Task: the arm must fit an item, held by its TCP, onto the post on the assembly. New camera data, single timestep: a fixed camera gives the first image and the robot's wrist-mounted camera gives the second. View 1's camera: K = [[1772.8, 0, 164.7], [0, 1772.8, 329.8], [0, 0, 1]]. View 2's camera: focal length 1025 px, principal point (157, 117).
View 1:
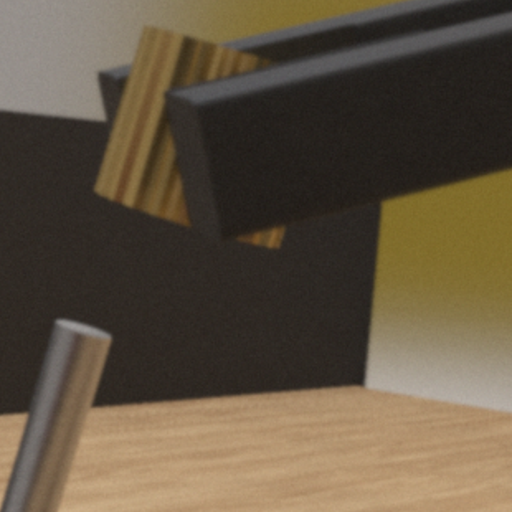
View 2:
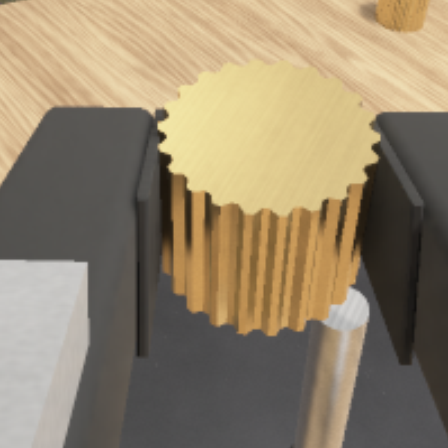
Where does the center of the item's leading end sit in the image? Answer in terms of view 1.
(186, 218)

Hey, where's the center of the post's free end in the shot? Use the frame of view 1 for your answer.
(83, 329)

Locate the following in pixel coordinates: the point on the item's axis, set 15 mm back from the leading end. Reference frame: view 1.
(221, 104)

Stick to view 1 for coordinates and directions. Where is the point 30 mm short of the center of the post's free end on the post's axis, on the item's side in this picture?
(148, 112)

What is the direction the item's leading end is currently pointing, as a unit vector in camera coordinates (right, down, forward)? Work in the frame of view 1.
[-0.29, 0.95, 0.13]

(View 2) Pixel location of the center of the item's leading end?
(259, 253)

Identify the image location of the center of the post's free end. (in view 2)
(341, 307)

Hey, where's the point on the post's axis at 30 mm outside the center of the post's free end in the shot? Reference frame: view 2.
(367, 161)

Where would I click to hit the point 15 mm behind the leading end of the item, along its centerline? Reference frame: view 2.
(265, 171)

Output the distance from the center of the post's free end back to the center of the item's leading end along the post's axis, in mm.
19

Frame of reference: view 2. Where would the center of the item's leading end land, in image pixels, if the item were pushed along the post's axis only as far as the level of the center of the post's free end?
(252, 338)

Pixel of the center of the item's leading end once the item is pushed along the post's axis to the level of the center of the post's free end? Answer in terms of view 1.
(143, 359)

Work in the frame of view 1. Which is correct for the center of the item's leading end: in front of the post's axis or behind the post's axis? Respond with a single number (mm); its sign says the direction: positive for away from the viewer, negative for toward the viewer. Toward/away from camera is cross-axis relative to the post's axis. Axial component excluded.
-11

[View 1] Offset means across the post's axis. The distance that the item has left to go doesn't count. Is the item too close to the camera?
Yes.
